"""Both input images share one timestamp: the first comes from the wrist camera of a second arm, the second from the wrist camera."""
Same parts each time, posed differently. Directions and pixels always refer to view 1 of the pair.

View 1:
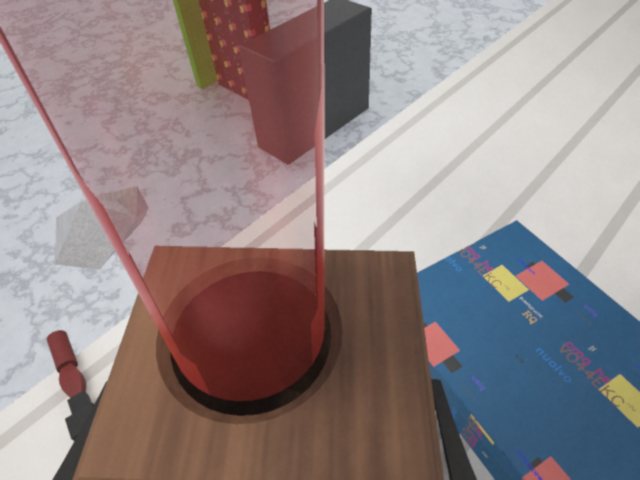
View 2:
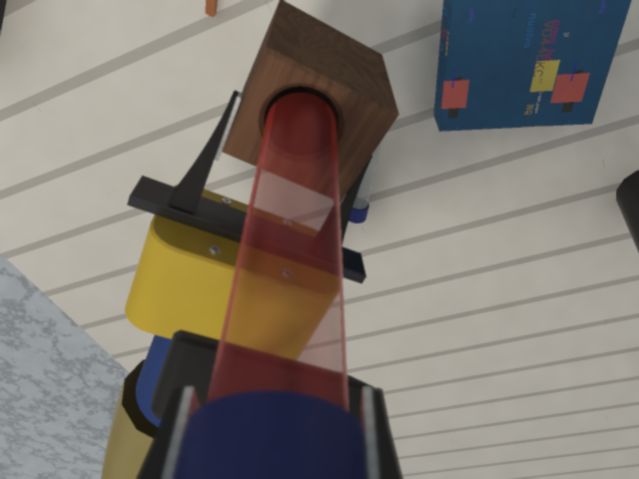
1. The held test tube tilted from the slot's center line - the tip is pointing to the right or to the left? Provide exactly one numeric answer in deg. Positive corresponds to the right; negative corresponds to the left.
0
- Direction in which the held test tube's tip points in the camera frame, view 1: [0.01, 0.65, 0.76]

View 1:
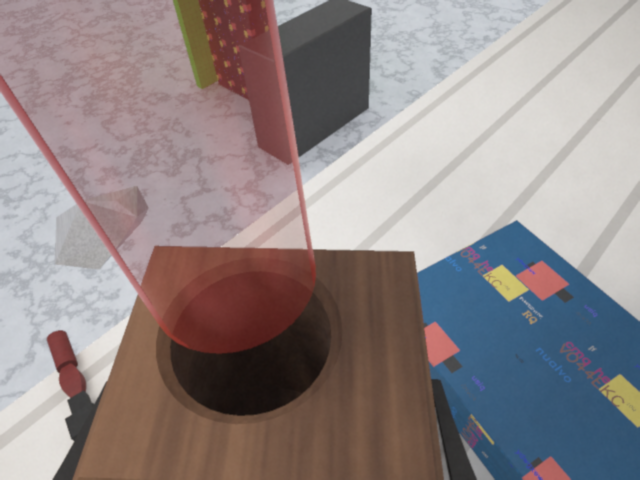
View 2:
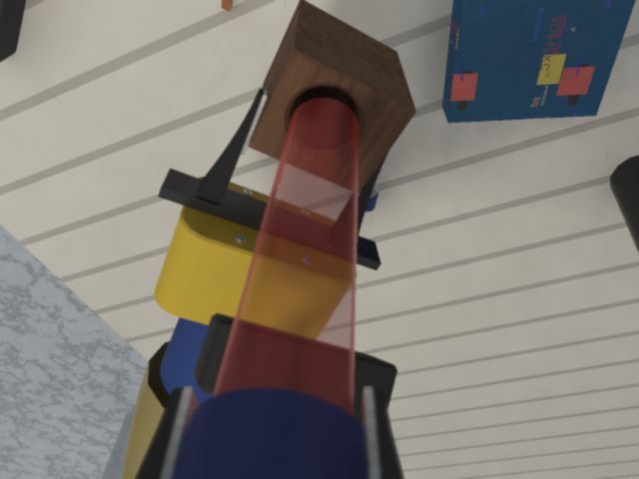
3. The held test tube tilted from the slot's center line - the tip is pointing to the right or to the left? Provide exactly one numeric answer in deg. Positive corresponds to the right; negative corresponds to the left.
+4
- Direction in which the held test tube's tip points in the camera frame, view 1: [0.09, 0.66, 0.75]
